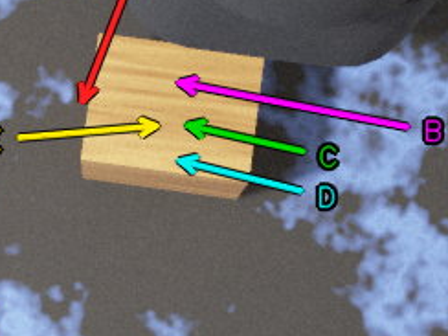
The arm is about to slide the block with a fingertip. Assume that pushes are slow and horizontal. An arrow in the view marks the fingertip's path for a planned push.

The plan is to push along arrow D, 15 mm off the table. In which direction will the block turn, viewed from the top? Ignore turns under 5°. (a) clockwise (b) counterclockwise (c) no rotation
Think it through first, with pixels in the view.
The push goes from (300, 190) to (180, 160).
In the view, it goes mostly left.
The center of mass is at (170, 119).
The push's line passes below the center of mass.
Pushing left, below the center of mass, turns it clockwise.
Answer: a
